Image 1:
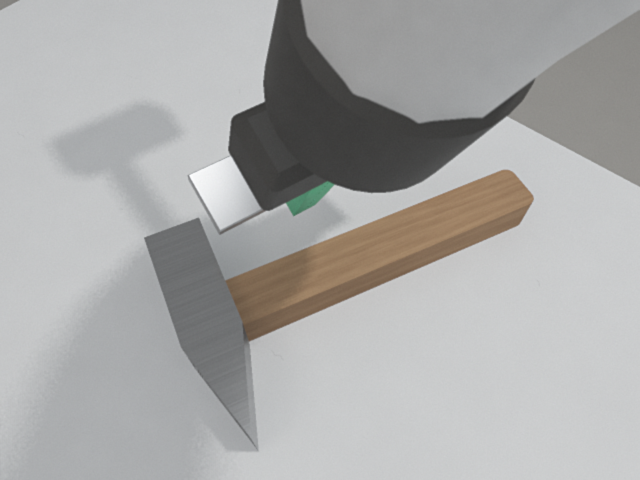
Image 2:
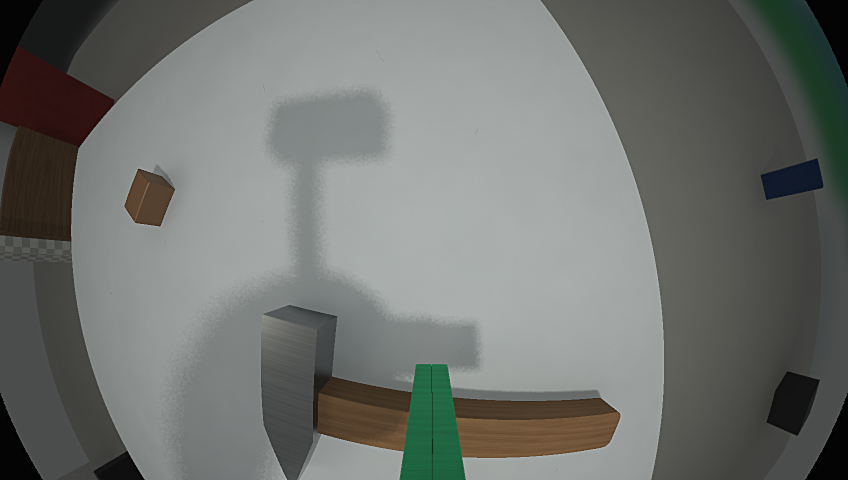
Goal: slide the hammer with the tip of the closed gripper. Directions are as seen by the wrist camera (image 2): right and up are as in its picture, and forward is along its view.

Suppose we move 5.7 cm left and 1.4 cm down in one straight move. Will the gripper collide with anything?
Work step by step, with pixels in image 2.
Path of the gripper's tip: (431, 370) to (314, 387)
Height above the table: 2.5 cm to 2.5 cm
After 5.0 cm, a finger hits the hammer at (313, 382).
Answer: Yes

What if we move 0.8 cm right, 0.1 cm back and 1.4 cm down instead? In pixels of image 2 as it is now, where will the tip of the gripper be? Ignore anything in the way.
(449, 396)

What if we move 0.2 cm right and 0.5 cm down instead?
(436, 379)

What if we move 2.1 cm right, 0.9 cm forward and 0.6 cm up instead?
(474, 349)

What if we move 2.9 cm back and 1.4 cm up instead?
(433, 372)

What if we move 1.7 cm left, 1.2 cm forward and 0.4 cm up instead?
(395, 352)
